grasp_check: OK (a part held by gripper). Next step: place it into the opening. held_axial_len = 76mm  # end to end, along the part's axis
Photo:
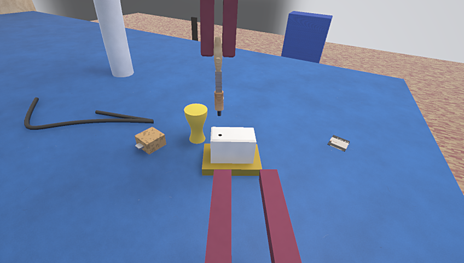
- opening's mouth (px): (220, 135)
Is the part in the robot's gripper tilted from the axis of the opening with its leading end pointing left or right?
right
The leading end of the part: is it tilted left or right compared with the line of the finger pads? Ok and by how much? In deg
3 degrees right
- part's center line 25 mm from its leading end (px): (218, 93)
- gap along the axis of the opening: 25.4 mm
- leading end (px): (219, 115)
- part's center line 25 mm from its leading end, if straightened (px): (219, 93)
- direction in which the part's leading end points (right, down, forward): [-0.02, 0.81, 0.59]
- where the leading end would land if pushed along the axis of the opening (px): (218, 134)
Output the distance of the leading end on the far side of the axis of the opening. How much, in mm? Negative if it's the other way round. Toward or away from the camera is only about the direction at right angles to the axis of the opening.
0.4
